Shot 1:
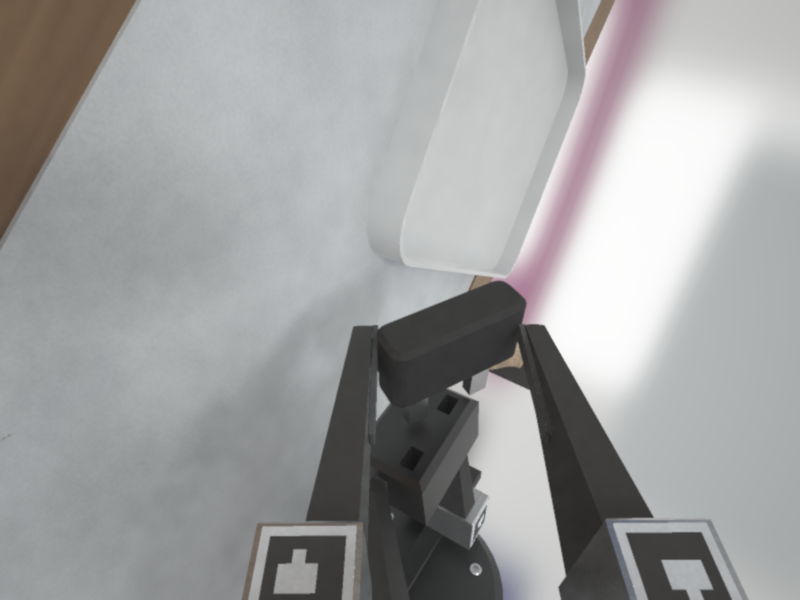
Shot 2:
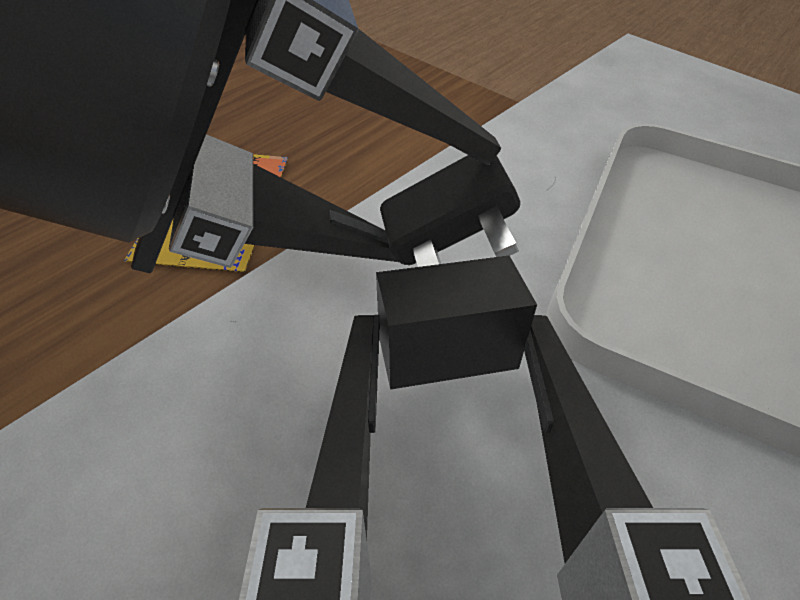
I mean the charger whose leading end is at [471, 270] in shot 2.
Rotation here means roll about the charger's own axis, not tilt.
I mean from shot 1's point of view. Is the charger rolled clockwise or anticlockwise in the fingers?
anticlockwise

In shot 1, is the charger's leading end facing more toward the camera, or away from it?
away

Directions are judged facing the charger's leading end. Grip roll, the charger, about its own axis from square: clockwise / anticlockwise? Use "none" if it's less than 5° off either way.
clockwise

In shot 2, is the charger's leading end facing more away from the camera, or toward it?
toward

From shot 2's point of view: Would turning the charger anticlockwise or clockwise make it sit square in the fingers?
anticlockwise

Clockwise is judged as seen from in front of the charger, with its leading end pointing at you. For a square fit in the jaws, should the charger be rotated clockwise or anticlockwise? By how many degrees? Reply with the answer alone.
anticlockwise, 29°
